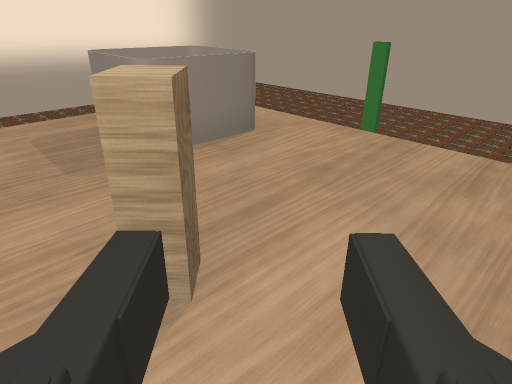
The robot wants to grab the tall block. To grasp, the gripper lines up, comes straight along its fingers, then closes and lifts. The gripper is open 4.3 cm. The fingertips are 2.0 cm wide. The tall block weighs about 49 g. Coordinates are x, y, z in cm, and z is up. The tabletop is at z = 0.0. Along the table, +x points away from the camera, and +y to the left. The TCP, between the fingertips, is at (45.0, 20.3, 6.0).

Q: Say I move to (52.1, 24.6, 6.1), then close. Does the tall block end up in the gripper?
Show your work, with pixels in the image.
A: Open fingertips: (99, 159) and (202, 160)
Their height above the table: 6.1 cm
Way in: clear.
The fingers overlap it by 1.9 cm from their tips.
Width at the pads: 2.6 cm
Once gripped, the pads press on it head-on.
Weight: about 49 g
Center of mass: (157, 189)
The pads can hold that.
Answer: Yes
